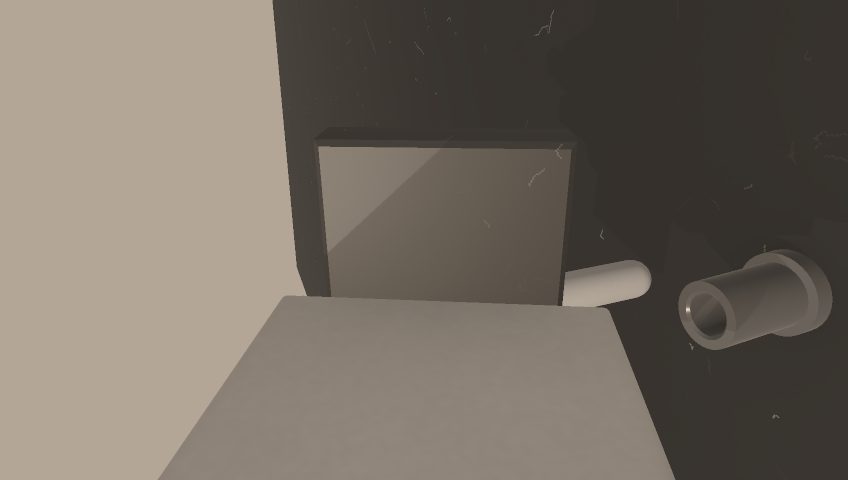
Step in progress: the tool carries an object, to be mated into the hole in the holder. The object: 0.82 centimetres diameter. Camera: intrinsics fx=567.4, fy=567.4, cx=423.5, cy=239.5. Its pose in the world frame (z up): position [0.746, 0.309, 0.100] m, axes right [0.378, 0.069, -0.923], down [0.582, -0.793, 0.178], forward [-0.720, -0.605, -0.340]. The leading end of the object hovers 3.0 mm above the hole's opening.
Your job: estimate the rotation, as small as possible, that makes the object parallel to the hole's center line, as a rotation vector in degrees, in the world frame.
[1, 2, 0]
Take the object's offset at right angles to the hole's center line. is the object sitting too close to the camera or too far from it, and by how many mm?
too far from the camera, 9 mm
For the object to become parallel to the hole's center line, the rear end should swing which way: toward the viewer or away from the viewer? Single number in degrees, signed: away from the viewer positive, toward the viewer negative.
-1
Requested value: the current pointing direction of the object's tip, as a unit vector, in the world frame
[0.04, -0.01, -1.00]
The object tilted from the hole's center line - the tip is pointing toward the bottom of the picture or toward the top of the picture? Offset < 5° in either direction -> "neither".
neither
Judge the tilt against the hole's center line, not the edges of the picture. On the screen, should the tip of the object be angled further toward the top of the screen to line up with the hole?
Yes
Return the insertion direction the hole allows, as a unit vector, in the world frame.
[0.00, 0.00, -1.00]
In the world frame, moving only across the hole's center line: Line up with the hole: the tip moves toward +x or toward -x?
+x
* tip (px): (646, 275)
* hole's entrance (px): (705, 315)
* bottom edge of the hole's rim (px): (713, 337)
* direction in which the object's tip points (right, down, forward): [0.94, -0.15, 0.32]
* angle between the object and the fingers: 64°
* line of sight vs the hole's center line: 46°
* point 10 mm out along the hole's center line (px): (666, 326)
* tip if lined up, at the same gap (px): (694, 318)
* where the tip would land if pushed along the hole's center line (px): (656, 273)
